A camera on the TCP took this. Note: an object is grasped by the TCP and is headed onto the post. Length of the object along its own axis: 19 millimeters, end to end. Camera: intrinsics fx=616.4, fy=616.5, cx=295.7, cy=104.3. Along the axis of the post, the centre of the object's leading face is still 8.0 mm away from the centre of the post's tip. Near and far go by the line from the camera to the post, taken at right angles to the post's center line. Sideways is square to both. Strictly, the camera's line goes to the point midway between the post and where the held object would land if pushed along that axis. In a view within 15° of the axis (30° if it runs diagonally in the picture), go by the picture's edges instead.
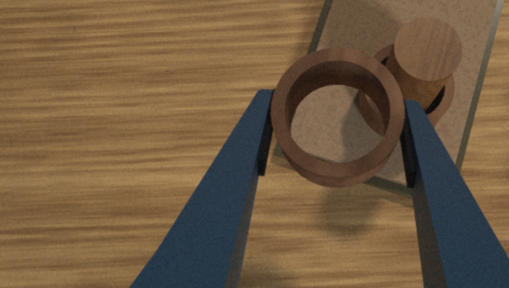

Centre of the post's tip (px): (428, 48)
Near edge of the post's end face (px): (416, 77)
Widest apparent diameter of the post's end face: 69 px
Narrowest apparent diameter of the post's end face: 63 px
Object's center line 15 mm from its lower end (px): (337, 114)
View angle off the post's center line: 24°
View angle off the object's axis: 13°
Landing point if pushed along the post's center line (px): (335, 136)
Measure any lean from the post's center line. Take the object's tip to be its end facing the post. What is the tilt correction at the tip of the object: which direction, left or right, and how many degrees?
Left, 2°
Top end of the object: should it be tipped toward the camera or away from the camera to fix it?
away
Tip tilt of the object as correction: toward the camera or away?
As correction, the tip should be tilted 2° toward the camera.
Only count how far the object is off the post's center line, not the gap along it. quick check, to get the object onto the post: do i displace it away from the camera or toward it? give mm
away from the camera, 32.3 mm
